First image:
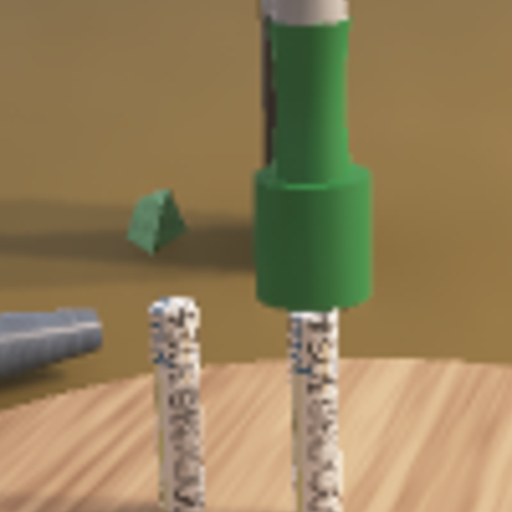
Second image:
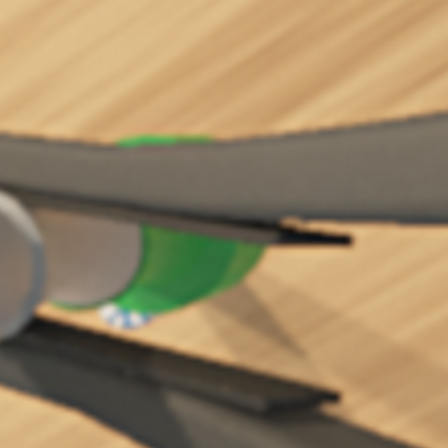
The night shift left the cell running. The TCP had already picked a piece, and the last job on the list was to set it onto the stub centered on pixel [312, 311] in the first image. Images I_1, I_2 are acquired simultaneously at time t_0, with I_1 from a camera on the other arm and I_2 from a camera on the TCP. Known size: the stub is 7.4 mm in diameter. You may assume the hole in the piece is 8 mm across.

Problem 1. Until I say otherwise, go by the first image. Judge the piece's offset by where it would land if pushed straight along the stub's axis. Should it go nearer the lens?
No
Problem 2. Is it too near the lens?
Yes
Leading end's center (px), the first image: (313, 295)
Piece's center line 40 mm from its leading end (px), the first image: (309, 16)
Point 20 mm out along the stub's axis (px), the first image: (310, 182)
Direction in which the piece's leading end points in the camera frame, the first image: [0.05, 0.93, 0.37]
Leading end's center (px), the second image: (191, 215)
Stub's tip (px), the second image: (125, 296)
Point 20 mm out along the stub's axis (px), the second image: (71, 317)
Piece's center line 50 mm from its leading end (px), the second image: (36, 250)
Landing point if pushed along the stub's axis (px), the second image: (204, 211)
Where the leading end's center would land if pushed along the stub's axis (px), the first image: (314, 337)
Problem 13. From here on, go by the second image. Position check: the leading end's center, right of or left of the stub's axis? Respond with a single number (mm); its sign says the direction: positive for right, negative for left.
8.5
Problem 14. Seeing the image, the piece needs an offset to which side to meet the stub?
The left
